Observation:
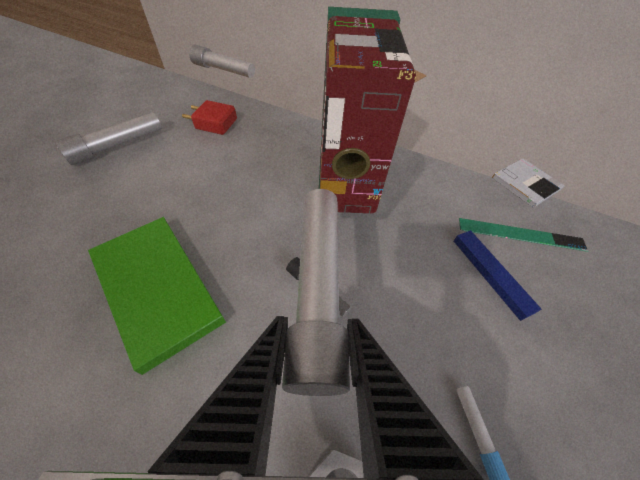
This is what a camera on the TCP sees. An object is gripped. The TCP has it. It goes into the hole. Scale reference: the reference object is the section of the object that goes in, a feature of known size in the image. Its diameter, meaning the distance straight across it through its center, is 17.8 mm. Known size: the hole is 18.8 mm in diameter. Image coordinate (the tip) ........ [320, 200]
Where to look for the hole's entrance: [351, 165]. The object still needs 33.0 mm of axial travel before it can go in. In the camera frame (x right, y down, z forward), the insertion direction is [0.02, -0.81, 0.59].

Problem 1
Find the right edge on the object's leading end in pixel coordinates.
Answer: [337, 200]

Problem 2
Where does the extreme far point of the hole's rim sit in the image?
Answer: [350, 176]

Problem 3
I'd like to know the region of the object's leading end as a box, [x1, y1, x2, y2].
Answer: [304, 188, 337, 211]

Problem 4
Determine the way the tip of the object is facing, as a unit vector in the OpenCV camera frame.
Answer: [0.02, -0.81, 0.59]

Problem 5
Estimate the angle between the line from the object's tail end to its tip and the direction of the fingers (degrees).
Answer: 26.1°

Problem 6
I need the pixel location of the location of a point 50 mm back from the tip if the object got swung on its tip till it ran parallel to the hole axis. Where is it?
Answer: [318, 283]

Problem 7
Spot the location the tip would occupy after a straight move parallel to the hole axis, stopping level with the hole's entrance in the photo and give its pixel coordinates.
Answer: [321, 160]

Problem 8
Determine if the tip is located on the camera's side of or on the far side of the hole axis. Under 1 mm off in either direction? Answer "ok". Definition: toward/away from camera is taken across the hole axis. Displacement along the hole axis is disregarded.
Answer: Camera's side
